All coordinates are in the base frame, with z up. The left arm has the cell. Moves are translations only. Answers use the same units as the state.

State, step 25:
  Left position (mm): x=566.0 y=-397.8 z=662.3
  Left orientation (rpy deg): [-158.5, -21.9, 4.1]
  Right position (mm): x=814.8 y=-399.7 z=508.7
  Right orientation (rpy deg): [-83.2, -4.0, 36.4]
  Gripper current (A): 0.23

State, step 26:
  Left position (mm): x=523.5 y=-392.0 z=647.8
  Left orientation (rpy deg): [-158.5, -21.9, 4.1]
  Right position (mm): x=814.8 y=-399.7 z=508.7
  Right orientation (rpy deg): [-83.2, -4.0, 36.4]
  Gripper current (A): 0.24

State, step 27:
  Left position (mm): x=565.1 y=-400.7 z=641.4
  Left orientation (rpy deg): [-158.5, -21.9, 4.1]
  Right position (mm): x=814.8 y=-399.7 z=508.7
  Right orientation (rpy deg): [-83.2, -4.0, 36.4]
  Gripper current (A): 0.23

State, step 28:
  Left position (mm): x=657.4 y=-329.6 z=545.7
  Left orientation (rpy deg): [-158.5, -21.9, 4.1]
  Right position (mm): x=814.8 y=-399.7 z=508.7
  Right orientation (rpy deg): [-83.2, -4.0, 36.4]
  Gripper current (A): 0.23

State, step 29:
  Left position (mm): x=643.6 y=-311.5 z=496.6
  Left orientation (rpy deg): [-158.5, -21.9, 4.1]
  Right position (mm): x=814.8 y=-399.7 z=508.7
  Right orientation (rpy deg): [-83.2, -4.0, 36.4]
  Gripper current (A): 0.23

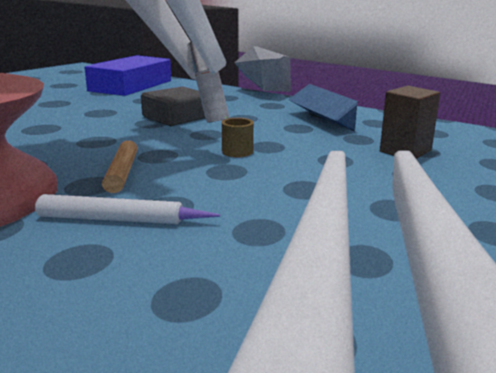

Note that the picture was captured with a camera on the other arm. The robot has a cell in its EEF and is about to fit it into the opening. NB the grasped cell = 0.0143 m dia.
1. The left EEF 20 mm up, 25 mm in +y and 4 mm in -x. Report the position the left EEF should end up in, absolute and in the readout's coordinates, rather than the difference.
x=639.6 y=-286.5 z=516.6
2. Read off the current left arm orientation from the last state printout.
[-158.5, -21.9, 4.1]
